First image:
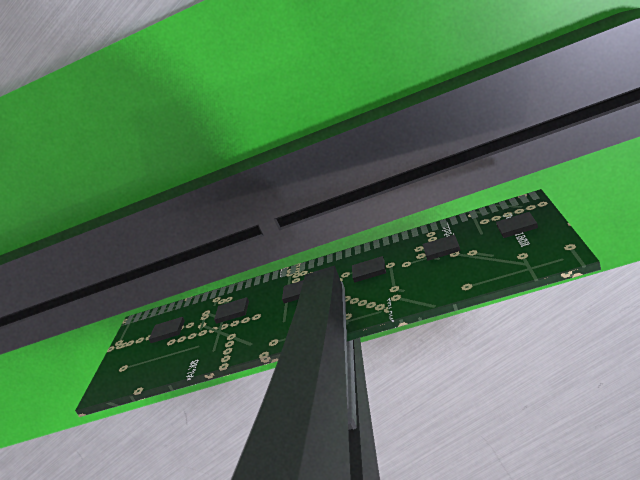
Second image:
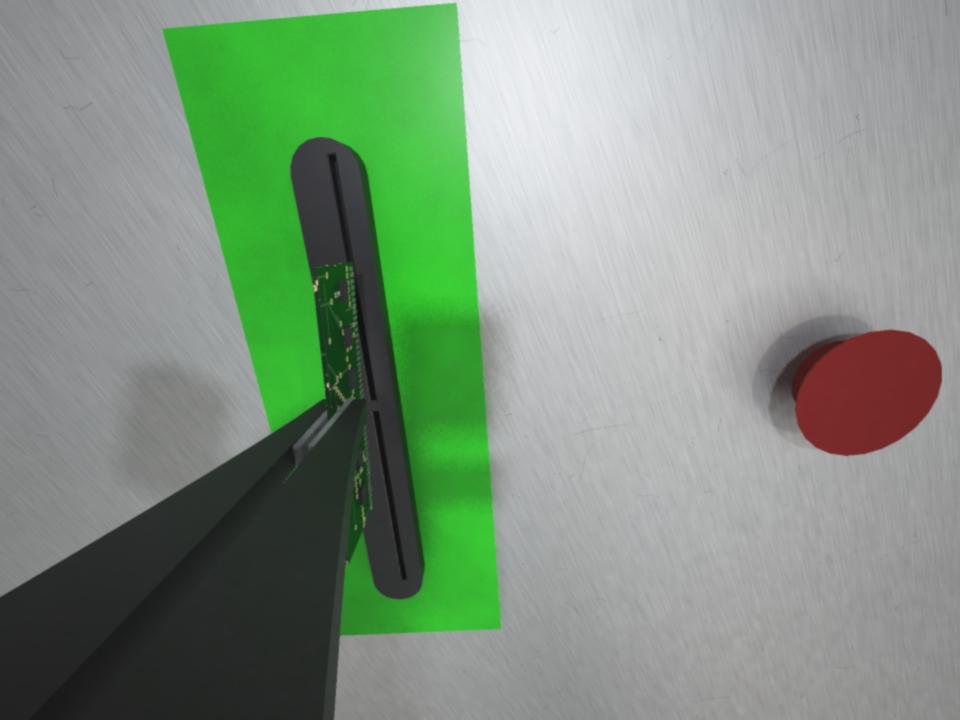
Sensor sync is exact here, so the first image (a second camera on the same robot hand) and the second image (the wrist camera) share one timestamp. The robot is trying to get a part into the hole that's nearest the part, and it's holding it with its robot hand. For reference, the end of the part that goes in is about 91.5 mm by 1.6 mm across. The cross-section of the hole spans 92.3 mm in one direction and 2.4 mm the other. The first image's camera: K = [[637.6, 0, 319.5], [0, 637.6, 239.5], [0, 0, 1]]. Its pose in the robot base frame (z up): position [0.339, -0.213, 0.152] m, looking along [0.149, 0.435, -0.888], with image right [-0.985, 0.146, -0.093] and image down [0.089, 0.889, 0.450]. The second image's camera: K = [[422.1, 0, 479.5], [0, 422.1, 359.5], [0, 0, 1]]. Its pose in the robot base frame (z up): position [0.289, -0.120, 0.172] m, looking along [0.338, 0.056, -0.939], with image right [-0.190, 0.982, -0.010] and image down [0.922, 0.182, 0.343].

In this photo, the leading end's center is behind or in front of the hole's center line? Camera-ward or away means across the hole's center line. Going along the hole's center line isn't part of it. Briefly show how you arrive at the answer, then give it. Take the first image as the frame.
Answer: The first image: leading end at [323, 259], hole at [463, 157]
The second image: leading end at [361, 393], hole at [354, 290]
Let g be the gap along the axis, d the offset away from the first image's camera, and s the offset to the right in the first image
s ≈ -30.8 mm
In the first image it looks 10.8 mm out along the axis: 0.35 g + 0.89 d + 0.28 s = 10.8
In the second image it looks 19.2 mm out along the axis: 0.34 g - 0.65 d - 0.68 s = 19.2
Solving: g = 20.9 mm, d = 13.6 mm
Answer: behind

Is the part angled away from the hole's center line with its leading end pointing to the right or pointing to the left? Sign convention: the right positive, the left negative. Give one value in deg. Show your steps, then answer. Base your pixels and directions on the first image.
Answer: Leading end at [323, 259]
10 mm back along its center line: [322, 282]
If it were straight, that would be at [318, 283]
The difference has a component of 3.8 px to the right
At about 5.09 px/mm, that's 3.8 / 5.09 = 0.7 mm
Its tail end leans asin(0.7 / 10) = 4° that way, so its leading end points to the left
Answer: -4

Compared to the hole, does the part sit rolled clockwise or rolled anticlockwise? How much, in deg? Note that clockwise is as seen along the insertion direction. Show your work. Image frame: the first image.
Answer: Across its leading end, its midline runs from [136, 316] to [530, 195]
Matched to the hole, that would run from [142, 326] to [527, 183]
So it's rolled about 4° clockwise
Answer: clockwise, 4 degrees
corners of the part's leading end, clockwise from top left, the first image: [135, 313], [529, 192], [531, 199], [138, 319]
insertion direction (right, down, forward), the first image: [0.09, -0.45, 0.89]
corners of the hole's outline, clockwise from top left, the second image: [328, 159], [335, 159], [375, 397], [369, 397]
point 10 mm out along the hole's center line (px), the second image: [346, 295]
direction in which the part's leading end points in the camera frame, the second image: [0.00, -0.27, 0.96]
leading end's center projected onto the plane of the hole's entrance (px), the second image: [375, 372]
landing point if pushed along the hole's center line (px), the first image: [330, 217]

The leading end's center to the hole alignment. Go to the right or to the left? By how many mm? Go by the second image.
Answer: left, 5.2 mm

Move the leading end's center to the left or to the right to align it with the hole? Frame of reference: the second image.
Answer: left
